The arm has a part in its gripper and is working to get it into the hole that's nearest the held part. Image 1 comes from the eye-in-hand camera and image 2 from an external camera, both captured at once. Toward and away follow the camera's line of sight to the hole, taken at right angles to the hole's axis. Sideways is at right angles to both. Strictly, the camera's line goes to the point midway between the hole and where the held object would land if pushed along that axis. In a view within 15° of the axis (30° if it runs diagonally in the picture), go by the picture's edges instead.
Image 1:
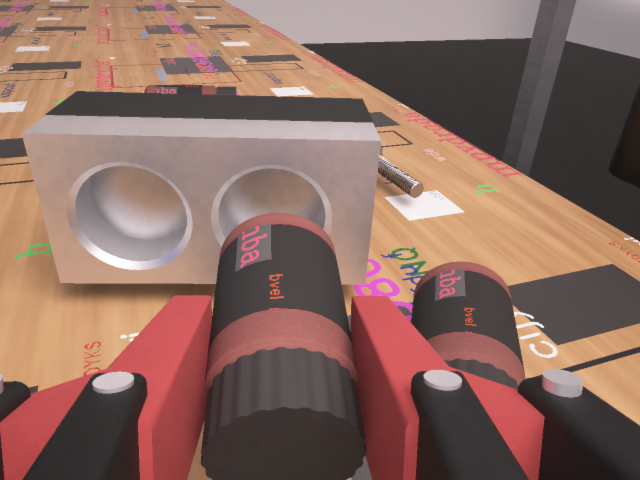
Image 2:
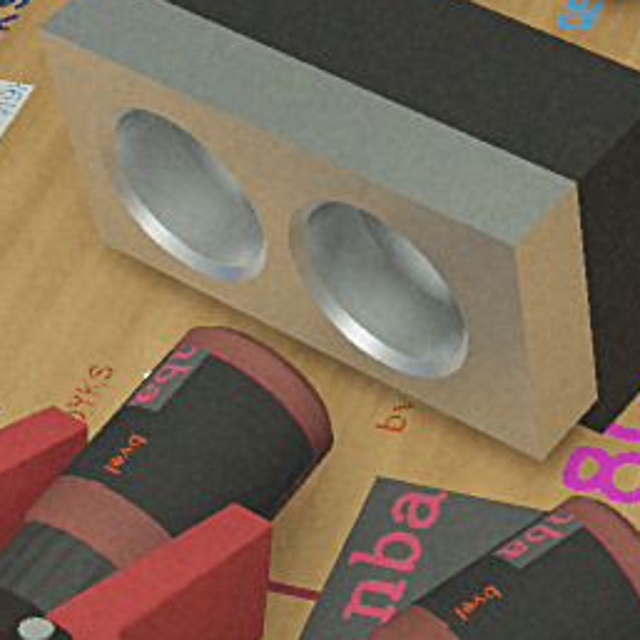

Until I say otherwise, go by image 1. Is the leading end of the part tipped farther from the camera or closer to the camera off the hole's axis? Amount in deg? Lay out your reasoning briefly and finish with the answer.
If it were straight, the part would be seen about 33° from end-on
It's seen about 38° from end-on
Its tail end leans 38 - 33 = 5° farther from the camera, so its leading end points closer to the camera
Final answer: 5 deg closer
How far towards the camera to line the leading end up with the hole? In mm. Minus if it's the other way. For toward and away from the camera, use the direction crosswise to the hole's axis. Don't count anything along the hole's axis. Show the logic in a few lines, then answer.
Image 1: leading end at (277, 256), hole at (272, 220)
Image 2: leading end at (265, 383), hole at (376, 290)
Let g be the gap along the axis, d the offset away from image 1's camera, and s the offset to the right in image 1
s ≈ 2.0 mm
In image 1 it looks 9.0 mm out along the axis: 0.49 g + 0.87 d - 0.01 s = 9.0
In image 2 it looks 22.8 mm out along the axis: 0.87 g + 0.41 d - 0.27 s = 22.8
Solving: g = 29.9 mm, d = -6.5 mm
Final answer: -6.5
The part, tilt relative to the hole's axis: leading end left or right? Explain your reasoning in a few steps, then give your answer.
Leading end at (277, 256)
50 mm back along its center line: (283, 431)
If it were straight, that would be at (273, 416)
The difference has a component of 10.8 px right
At about 5.79 px/mm, that's 10.8 / 5.79 = 1.9 mm
Its tail end leans asin(1.9 / 50) = 2° that way, so its leading end points left
Final answer: Left
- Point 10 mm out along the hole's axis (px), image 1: (271, 237)
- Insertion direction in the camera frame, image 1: [-0.05, -0.50, 0.86]
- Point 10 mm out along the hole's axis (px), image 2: (338, 327)
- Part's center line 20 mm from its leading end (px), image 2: (187, 474)
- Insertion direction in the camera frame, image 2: [0.56, -0.63, 0.54]
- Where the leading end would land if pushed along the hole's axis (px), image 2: (382, 269)
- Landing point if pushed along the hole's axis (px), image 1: (279, 203)
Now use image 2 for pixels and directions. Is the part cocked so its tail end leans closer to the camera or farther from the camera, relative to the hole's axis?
Farther
